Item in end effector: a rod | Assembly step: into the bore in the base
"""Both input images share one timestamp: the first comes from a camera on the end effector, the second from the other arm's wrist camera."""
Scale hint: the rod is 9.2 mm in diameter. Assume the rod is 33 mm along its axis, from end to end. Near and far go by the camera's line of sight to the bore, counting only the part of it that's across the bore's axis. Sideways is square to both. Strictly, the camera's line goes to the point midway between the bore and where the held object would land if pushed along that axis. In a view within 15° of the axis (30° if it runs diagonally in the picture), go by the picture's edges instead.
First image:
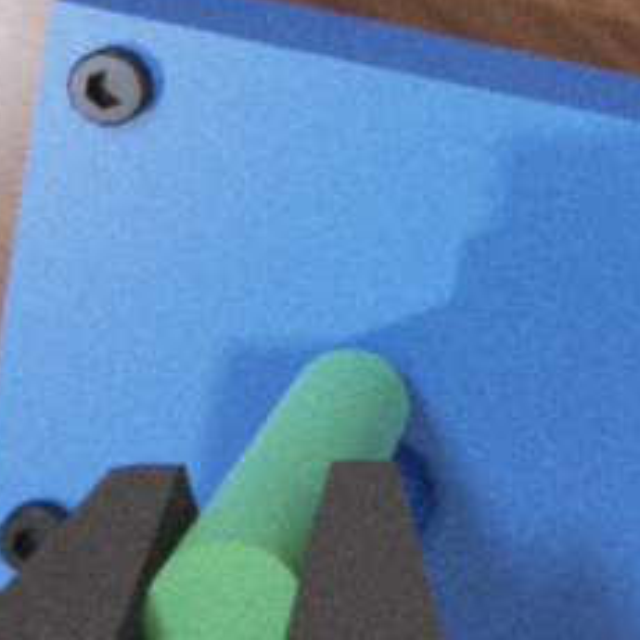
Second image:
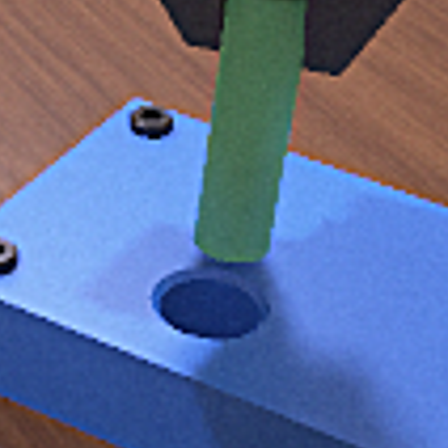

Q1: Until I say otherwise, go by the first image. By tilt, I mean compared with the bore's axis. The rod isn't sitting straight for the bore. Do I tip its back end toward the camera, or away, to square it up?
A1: Away
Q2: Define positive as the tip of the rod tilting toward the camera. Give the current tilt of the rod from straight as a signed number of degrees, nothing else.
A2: -4
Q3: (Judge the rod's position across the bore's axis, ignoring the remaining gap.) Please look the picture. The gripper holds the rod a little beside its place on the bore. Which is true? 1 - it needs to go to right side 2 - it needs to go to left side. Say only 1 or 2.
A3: 1
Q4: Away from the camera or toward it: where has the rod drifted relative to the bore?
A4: Toward it
